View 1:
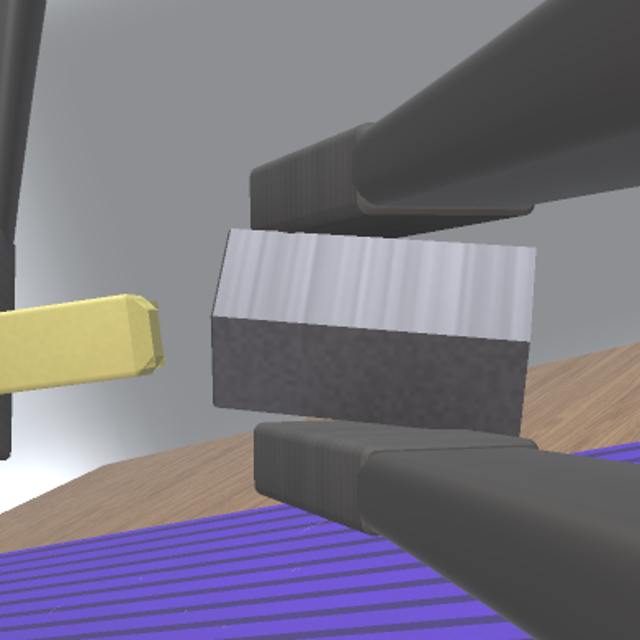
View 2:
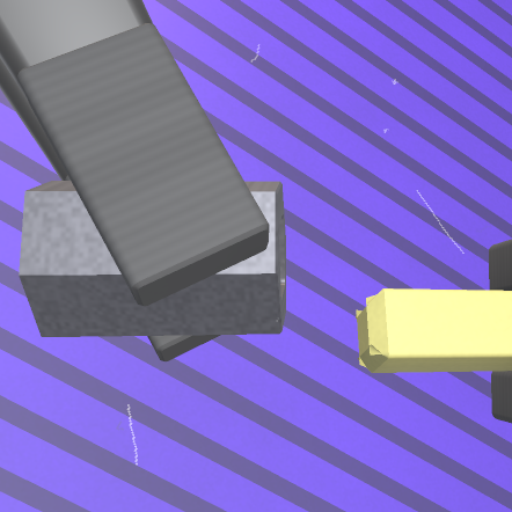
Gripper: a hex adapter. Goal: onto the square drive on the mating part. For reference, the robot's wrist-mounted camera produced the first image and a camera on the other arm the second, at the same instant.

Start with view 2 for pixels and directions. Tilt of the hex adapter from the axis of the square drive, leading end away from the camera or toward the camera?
toward
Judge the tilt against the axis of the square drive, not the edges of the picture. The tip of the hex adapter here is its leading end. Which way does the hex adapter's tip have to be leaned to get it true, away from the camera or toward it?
Away
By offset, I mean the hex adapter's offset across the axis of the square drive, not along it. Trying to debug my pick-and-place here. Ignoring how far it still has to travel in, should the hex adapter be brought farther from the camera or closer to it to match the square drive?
Closer
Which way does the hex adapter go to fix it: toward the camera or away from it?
Toward the camera, 3.1 mm.
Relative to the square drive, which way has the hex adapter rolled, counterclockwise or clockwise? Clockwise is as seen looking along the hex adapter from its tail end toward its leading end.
clockwise
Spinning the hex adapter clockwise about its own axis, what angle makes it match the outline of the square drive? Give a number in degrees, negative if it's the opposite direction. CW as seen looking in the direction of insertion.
-32
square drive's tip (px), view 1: [156, 332]
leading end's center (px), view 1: [230, 319]
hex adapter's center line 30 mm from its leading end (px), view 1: [524, 343]
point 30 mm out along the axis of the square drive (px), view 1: [417, 296]
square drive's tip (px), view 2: [362, 331]
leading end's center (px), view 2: [282, 256]
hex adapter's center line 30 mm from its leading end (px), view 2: [47, 257]
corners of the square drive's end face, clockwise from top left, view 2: [367, 295], [372, 352], [357, 366], [354, 312]
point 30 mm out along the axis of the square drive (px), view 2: [125, 331]
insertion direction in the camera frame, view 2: [0.95, 0.00, 0.32]
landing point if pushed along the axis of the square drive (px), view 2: [357, 258]
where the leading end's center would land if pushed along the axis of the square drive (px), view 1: [136, 332]
